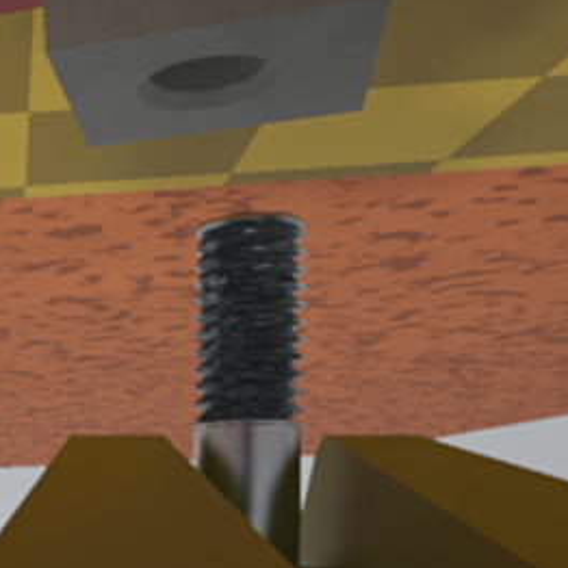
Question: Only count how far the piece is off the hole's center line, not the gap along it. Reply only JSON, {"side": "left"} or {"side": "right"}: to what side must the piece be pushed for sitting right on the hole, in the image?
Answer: {"side": "left"}

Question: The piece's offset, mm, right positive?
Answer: 2.8 mm

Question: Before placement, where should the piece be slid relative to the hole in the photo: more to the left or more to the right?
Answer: It should be slid more to the left.

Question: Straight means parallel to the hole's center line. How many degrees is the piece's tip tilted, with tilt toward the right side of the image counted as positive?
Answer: 1.9°

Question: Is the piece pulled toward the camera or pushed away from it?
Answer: pushed

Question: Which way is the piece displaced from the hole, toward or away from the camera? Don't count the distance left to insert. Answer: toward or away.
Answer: away

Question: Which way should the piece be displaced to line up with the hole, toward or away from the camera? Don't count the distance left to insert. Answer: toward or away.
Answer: toward
